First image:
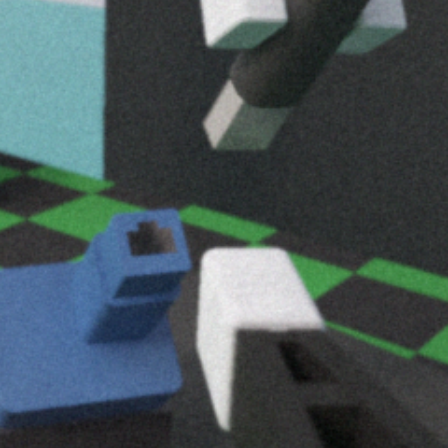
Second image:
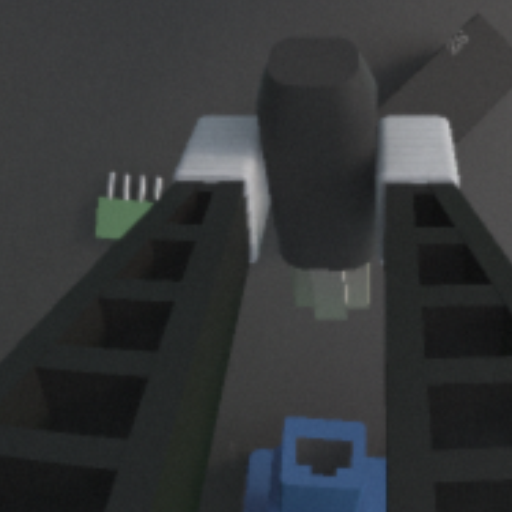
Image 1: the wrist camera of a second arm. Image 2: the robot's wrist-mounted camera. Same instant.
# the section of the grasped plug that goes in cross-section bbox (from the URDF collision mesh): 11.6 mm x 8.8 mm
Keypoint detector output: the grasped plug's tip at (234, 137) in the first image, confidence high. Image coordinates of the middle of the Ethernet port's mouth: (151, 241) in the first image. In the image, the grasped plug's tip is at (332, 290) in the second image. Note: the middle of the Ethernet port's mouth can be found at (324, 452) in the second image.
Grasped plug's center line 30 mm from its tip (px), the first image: (299, 31)
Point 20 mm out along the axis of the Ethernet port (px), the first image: (172, 208)
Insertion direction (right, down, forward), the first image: [-0.15, 0.45, 0.88]
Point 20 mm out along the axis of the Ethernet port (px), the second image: (333, 403)
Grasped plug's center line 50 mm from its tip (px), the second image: (314, 74)
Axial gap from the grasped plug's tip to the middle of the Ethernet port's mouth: 0.0539 m
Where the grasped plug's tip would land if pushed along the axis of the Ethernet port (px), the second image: (306, 450)
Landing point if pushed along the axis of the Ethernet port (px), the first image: (165, 241)

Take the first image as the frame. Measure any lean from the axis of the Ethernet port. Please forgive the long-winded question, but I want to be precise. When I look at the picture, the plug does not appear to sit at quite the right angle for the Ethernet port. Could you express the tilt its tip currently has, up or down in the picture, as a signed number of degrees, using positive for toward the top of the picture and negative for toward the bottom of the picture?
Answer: -11°

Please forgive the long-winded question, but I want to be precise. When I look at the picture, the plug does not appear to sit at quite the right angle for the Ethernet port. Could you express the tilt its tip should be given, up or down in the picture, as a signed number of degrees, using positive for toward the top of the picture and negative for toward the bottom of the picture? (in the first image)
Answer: +11°

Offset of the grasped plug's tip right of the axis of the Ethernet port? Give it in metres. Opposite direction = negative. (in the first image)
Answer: +0.0036

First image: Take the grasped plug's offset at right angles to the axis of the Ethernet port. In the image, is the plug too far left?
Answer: No

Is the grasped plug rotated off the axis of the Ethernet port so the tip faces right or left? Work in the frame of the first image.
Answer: Left

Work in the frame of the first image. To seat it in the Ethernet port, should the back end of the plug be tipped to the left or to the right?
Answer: left

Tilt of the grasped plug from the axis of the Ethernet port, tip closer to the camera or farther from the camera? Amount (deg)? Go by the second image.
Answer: Farther, 11°
